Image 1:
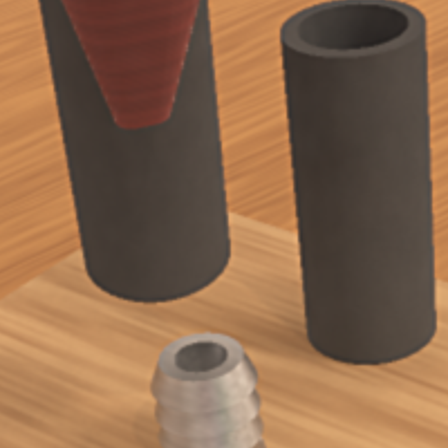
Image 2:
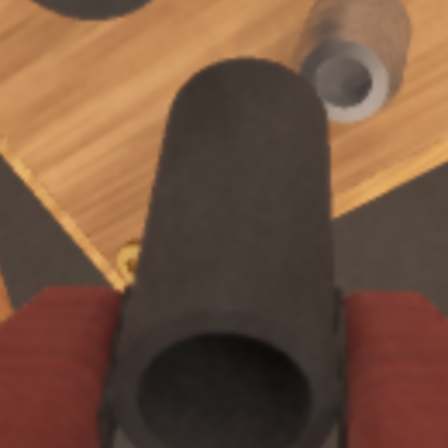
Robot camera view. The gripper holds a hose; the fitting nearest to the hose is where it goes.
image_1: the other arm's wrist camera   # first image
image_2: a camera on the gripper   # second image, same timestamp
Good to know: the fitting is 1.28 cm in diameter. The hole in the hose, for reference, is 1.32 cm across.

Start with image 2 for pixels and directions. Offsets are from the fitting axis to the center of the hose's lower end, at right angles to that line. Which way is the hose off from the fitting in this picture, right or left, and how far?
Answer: Left, 7.9 mm
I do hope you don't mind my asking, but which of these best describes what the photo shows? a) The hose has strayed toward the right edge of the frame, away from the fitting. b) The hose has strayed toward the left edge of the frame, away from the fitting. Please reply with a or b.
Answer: b
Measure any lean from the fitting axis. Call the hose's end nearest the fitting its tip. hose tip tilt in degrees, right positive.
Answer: -9
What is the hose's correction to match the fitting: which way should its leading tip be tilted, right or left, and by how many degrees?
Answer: Right, 9 degrees
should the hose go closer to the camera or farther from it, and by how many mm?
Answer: closer to the camera, 4.6 mm
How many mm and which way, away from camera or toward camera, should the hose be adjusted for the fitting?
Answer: 4.6 mm toward the camera.
